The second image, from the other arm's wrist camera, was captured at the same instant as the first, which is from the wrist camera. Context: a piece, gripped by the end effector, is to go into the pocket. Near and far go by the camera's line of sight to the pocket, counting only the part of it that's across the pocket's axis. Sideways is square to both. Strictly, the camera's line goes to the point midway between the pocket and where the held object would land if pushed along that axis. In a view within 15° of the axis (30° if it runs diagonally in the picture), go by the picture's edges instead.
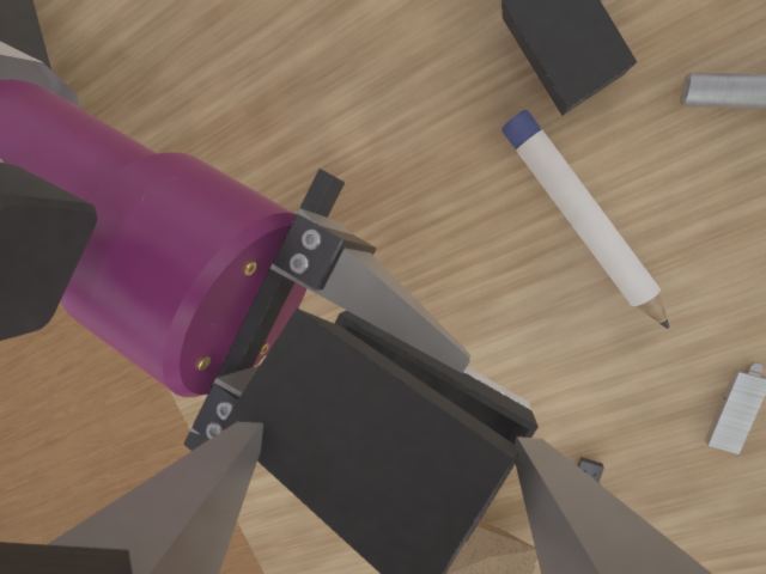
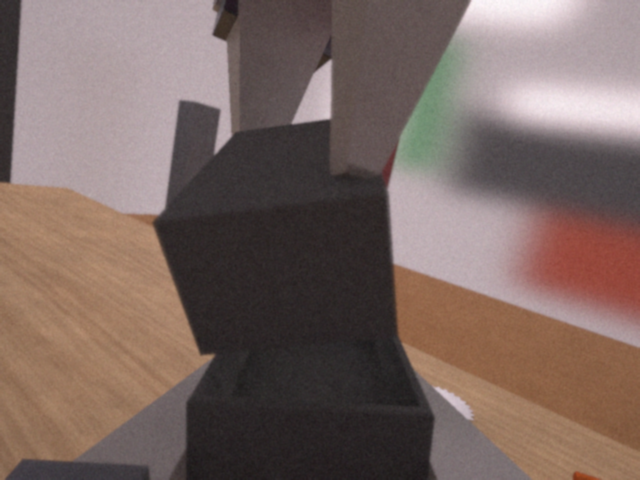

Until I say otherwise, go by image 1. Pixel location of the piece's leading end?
(388, 436)

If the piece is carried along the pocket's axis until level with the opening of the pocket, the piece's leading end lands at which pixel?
(398, 414)

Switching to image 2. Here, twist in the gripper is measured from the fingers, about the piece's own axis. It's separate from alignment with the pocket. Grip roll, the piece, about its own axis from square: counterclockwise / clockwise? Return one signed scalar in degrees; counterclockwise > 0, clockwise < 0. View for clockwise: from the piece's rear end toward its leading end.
-31

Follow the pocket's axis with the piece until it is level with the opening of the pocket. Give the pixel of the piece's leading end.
(302, 335)

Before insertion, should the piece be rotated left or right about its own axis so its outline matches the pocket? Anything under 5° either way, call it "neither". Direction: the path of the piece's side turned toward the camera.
neither

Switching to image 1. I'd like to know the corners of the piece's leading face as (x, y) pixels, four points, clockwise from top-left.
(339, 325), (522, 450), (447, 571), (276, 425)

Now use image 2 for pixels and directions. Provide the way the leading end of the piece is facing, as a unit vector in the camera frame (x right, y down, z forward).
[0.14, 0.88, 0.46]

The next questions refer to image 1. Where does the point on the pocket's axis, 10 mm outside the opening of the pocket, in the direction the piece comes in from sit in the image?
(397, 441)

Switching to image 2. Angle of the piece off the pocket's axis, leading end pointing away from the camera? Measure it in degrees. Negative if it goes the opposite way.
17

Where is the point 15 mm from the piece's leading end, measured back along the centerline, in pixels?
(294, 196)

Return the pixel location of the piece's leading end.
(306, 260)

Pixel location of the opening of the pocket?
(315, 330)

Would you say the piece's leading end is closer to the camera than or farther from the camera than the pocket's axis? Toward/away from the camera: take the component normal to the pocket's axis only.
closer

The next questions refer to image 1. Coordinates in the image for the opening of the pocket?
(402, 427)

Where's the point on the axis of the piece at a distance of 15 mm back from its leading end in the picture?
(366, 439)

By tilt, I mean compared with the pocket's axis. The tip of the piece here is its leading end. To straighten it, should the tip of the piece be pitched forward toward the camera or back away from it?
The tip should be pitched forward toward the camera.

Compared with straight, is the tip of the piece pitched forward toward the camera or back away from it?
The tip is pitched back away from the camera.
